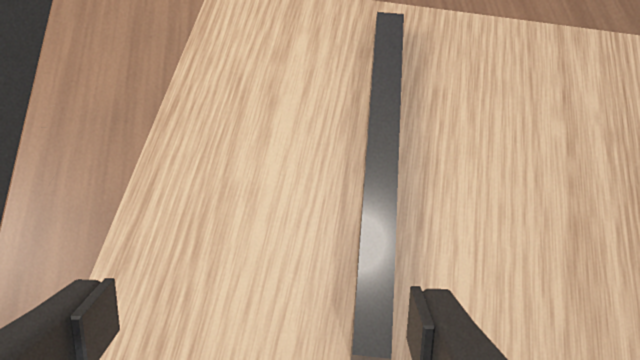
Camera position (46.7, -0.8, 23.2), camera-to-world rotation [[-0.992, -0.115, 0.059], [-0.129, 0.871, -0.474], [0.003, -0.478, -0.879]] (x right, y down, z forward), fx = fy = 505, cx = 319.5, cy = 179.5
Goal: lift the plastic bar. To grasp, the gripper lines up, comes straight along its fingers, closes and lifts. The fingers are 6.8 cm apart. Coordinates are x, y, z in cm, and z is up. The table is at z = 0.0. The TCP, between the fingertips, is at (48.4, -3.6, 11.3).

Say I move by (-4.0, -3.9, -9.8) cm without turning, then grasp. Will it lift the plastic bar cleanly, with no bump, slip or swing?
Yes.

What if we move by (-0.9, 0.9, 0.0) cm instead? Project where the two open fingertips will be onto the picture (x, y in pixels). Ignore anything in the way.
(146, 347) and (447, 356)

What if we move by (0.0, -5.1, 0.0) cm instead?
(175, 127) and (416, 133)

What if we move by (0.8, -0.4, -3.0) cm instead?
(131, 315) and (364, 321)

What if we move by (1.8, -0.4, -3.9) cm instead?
(110, 318) and (331, 324)

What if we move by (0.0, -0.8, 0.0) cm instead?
(128, 272) and (409, 279)

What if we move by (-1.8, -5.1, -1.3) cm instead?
(244, 157) and (468, 162)

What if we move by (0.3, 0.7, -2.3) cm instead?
(129, 350) and (382, 358)

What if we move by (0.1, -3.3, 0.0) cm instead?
(152, 180) and (408, 186)
